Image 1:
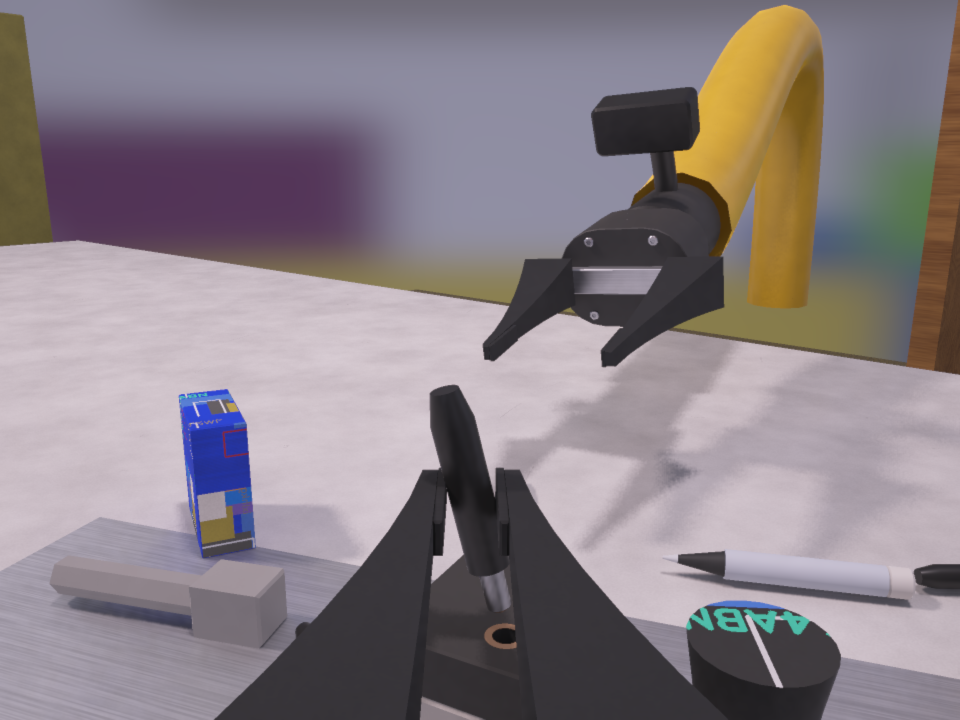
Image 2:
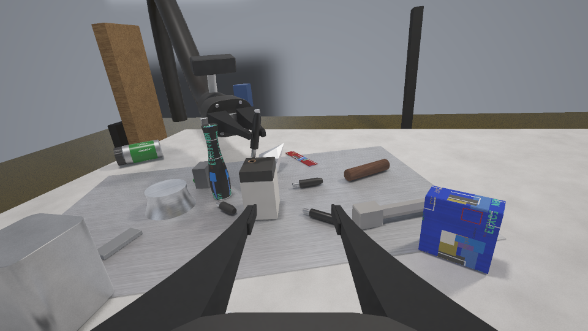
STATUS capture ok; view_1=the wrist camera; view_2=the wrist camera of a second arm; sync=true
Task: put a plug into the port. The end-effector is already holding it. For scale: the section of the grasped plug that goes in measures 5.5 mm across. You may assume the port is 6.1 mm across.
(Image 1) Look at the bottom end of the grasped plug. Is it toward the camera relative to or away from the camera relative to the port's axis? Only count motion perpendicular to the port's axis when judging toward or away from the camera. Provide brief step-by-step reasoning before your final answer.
Image 1: leading end at (500, 607), port at (505, 636)
Image 2: leading end at (253, 157), port at (252, 161)
Let g be the gap along the axis, d the offset away from image 1's camera, and s the offset to the right in image 1
s ≈ -1.3 mm
In image 1 it looks 5.9 mm out along the axis: 0.83 g + 0.56 d = 5.9
In image 2 it looks 4.2 mm out along the axis: 0.94 g - 0.34 d - 0.08 s = 4.2
Solving: g = 5.3 mm, d = 2.7 mm
=> away
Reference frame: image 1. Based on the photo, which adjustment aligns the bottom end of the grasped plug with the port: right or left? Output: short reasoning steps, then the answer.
Leading end at (500, 607), port at (505, 636)
Gap along the axis ≈ 5.3 mm
Pushed straight in, it lands at (499, 628)
Its miss has a component of 5.9 px left
Scale that way ≈ 4.51 px/mm
Offset = 5.9 / 4.51 = 1.3 mm
=> right
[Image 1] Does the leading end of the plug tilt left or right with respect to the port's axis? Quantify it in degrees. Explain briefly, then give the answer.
Leading end at (500, 607)
50 mm back along its center line: (446, 398)
If it were straight, that would be at (502, 392)
The difference has a component of 55.6 px left
At about 4.84 px/mm, that's 55.6 / 4.84 = 11.5 mm
Its top leans asin(11.5 / 50) = 13° that way, so its leading end points right
=> right, 13°
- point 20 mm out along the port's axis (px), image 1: (506, 553)
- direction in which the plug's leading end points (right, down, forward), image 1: [0.23, 0.94, 0.25]
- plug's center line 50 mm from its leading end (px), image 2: (257, 114)
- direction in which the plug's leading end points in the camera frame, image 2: [-0.14, 0.95, 0.28]
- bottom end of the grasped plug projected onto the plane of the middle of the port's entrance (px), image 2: (253, 161)
